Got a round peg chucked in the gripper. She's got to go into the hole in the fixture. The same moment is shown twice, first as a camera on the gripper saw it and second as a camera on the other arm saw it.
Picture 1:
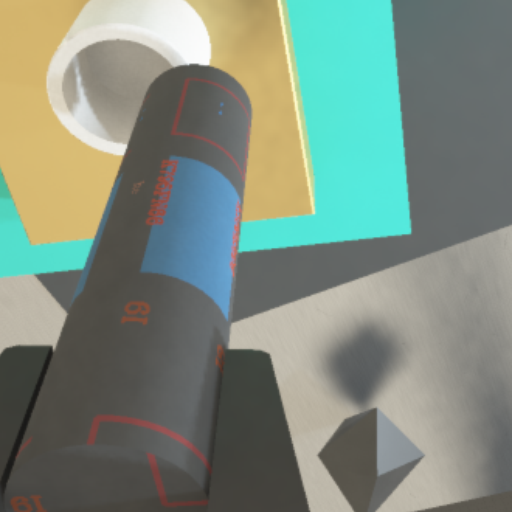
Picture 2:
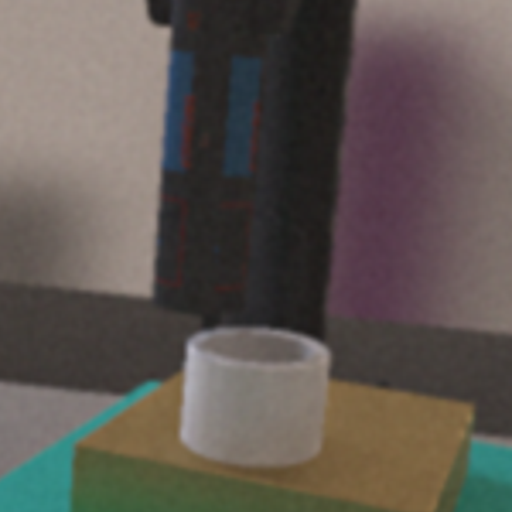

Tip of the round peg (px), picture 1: (197, 112)
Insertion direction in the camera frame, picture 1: [0.00, -0.48, 0.88]
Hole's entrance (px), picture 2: (259, 346)
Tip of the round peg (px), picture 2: (198, 303)

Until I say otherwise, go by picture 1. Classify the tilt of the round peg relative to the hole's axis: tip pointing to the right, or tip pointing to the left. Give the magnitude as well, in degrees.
0°

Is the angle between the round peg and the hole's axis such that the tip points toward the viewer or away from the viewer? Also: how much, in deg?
0°
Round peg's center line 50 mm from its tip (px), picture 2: (215, 85)
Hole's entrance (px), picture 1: (123, 93)
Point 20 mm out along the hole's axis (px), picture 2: (266, 259)
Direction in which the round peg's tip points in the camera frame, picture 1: [0.00, -0.48, 0.88]
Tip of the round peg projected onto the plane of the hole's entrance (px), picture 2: (196, 333)
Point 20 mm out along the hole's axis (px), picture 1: (101, 147)
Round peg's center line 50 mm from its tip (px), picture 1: (156, 296)
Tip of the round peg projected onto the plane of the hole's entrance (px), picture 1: (201, 94)
